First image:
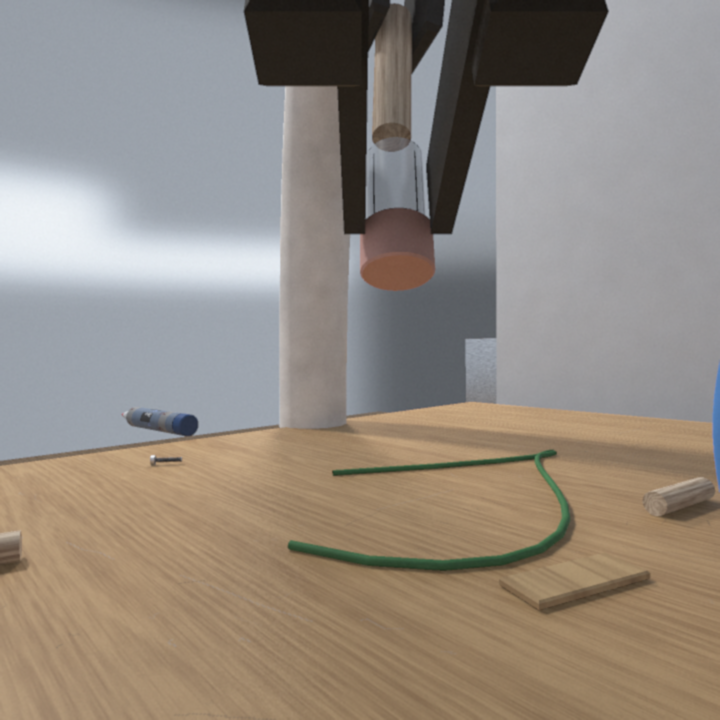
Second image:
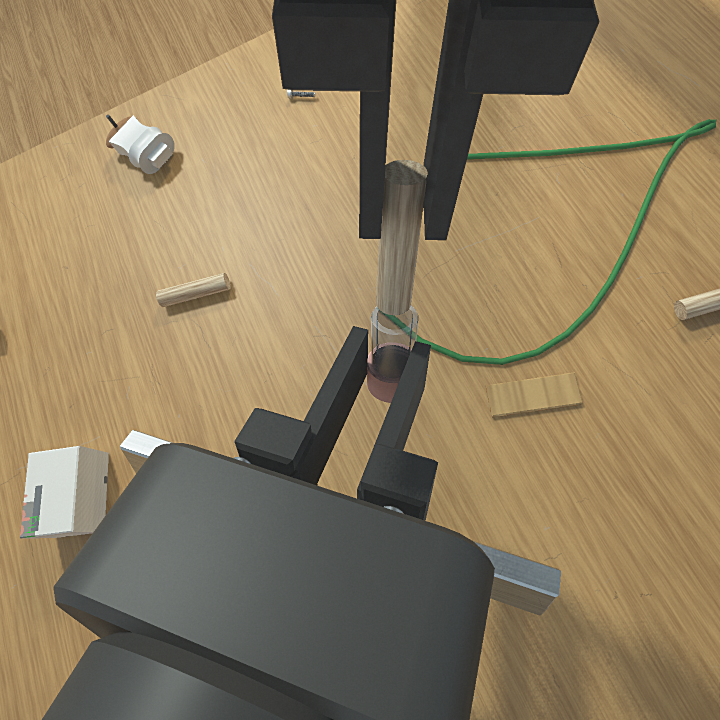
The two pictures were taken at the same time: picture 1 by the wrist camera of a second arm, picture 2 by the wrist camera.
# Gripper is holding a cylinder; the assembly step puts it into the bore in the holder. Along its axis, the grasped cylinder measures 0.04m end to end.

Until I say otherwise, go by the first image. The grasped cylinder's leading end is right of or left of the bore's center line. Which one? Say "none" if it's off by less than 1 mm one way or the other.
none
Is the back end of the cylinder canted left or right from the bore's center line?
Right
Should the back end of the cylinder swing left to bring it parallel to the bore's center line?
Yes
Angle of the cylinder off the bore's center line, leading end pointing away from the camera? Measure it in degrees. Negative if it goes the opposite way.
0
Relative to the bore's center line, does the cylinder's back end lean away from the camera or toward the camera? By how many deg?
0°
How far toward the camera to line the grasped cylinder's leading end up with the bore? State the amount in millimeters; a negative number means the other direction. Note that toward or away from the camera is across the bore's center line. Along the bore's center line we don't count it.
-0.3
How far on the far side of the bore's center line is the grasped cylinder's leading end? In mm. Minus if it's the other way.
-0.3
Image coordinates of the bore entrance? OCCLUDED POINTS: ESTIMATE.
(394, 156)
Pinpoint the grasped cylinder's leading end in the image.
(391, 137)
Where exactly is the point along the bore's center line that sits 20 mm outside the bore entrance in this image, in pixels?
(392, 93)
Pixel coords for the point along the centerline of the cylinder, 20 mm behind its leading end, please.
(392, 75)
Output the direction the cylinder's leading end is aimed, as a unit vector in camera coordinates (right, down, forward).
[-0.04, 0.94, -0.33]
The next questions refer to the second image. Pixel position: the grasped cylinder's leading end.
(393, 302)
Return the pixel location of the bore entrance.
(394, 316)
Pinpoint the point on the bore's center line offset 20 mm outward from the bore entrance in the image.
(397, 261)
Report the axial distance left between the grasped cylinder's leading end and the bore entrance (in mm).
5.6 mm
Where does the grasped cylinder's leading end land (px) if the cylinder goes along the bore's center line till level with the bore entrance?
(392, 316)
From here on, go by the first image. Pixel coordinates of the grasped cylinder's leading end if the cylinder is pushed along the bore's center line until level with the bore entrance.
(392, 156)
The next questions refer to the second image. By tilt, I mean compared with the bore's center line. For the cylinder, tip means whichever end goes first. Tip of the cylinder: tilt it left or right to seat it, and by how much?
Right by 2°
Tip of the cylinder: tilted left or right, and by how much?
Left by 2°
